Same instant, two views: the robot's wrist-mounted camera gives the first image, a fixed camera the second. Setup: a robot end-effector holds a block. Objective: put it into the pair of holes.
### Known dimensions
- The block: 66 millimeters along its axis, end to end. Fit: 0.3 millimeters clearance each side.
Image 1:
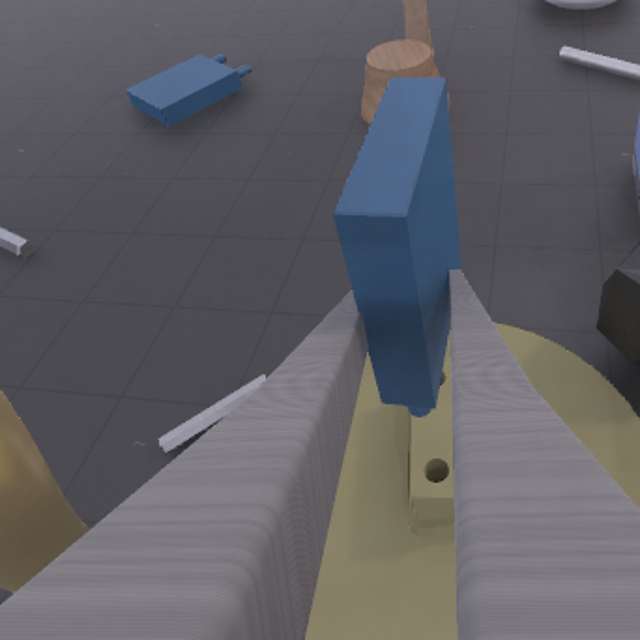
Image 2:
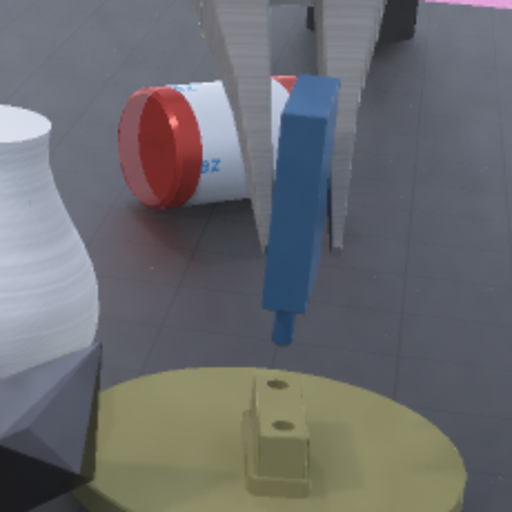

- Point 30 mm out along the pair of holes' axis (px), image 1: (425, 354)
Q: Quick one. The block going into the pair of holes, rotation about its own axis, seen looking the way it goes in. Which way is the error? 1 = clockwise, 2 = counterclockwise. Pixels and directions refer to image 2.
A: 1
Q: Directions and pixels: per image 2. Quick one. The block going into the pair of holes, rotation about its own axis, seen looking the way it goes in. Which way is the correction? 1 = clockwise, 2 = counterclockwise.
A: 2
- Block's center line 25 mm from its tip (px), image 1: (419, 289)
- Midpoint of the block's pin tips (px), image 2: (287, 324)
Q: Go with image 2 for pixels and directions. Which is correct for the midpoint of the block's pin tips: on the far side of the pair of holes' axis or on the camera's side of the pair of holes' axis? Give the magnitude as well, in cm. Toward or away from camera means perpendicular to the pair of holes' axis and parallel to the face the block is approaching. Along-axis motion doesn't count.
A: 0.22 cm to the camera's side
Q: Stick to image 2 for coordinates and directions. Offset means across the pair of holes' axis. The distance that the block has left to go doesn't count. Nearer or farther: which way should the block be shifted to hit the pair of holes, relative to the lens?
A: Farther
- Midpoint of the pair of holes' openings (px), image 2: (280, 404)
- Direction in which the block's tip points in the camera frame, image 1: [0.11, 0.74, 0.66]
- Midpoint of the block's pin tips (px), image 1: (429, 357)
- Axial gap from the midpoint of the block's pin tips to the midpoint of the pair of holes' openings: 2.58 cm
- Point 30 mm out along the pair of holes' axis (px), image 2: (291, 307)
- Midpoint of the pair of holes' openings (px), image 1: (435, 421)
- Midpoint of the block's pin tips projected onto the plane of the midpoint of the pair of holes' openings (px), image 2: (278, 407)
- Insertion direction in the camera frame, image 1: [0.11, 0.74, 0.66]
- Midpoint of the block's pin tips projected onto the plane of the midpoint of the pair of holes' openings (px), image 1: (438, 414)
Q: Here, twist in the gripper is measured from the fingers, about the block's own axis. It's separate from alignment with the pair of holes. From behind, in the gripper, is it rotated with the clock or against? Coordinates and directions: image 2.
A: with
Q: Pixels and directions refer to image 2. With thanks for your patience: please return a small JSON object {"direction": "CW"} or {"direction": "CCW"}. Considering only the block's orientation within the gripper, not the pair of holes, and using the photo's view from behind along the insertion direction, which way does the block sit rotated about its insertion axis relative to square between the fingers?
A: {"direction": "CW"}
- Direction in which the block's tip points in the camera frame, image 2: [-0.06, 0.91, 0.41]
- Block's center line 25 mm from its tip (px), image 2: (296, 239)
